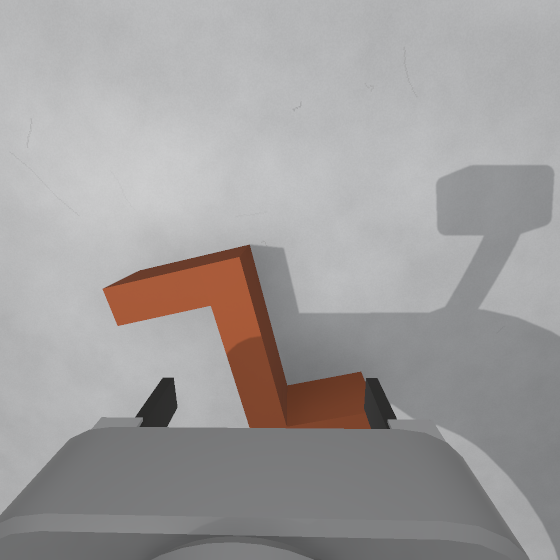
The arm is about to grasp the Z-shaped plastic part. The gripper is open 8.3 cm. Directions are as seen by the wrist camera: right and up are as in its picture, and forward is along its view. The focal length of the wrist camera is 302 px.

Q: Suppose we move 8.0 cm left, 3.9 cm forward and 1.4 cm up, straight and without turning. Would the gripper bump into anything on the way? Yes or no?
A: Yes

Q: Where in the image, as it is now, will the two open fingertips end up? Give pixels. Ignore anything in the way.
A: (60, 341) and (203, 340)

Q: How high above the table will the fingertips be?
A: 0.9 cm

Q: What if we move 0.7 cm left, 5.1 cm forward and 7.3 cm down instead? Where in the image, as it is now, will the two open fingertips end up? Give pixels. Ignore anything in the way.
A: (194, 477) and (329, 479)

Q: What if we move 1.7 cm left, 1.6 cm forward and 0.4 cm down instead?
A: (154, 387) and (321, 388)

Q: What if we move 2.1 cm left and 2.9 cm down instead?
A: (129, 455) and (316, 457)

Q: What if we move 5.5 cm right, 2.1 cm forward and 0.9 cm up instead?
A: (297, 359) and (462, 359)

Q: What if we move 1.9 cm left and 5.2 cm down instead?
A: (135, 507) and (321, 510)

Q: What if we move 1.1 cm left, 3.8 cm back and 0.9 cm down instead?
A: (100, 463) and (362, 467)
